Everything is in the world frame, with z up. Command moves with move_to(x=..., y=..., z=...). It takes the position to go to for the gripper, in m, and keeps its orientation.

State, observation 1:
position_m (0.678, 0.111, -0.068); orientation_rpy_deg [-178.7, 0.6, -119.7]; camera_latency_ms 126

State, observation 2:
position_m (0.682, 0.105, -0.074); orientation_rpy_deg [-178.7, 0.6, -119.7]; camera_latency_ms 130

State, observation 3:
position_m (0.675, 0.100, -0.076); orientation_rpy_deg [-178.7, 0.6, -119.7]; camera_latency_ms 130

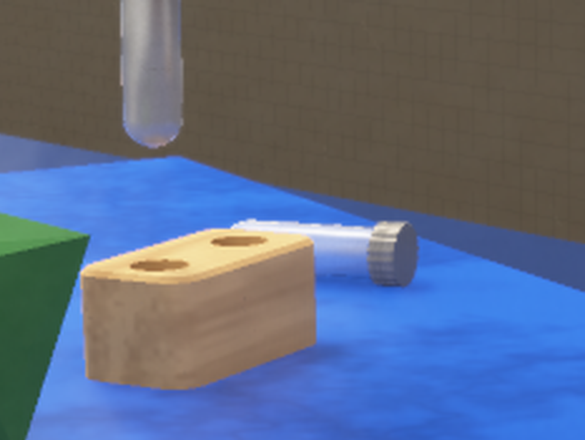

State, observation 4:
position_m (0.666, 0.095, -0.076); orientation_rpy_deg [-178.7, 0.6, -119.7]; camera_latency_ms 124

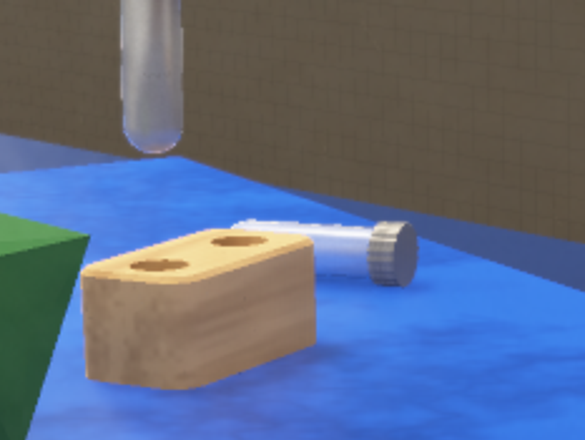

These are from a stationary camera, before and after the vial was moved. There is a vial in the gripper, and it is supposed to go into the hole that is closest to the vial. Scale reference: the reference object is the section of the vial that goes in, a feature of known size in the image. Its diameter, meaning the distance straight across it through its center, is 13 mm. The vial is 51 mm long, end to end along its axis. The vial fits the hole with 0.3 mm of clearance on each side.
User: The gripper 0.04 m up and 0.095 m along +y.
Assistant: move_to(x=0.666, y=0.190, z=-0.036)
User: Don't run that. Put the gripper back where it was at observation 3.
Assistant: move_to(x=0.675, y=0.100, z=-0.076)
